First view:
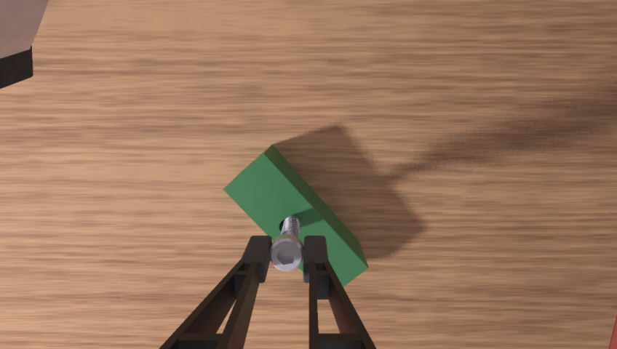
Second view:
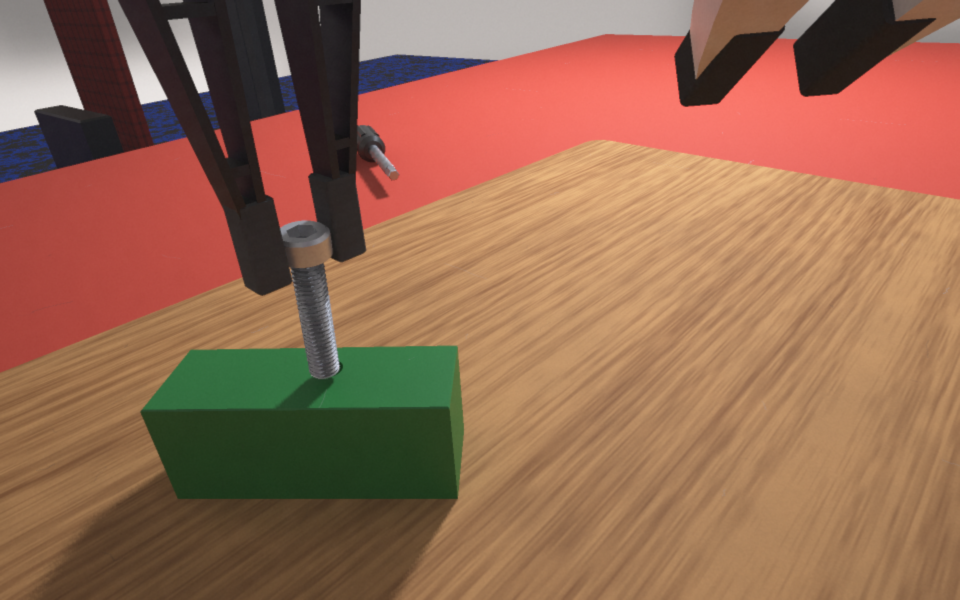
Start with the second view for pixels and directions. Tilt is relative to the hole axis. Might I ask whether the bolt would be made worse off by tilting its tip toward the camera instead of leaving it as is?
No
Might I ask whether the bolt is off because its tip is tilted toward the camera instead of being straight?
No
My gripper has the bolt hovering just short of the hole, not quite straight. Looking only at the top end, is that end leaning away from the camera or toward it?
Toward the camera.
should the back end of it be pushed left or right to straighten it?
left
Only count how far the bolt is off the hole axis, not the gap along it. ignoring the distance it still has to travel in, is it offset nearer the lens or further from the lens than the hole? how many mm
nearer the lens, 3.5 mm
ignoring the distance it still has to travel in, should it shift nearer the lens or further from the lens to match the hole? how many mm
further from the lens, 3.5 mm
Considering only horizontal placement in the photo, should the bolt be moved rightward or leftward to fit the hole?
It should be moved rightward.
